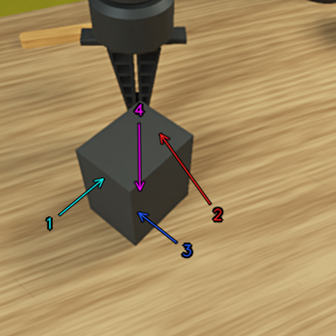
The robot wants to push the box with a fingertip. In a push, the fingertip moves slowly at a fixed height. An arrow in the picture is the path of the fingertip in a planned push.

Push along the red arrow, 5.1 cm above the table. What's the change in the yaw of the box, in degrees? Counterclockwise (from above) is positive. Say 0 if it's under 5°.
50
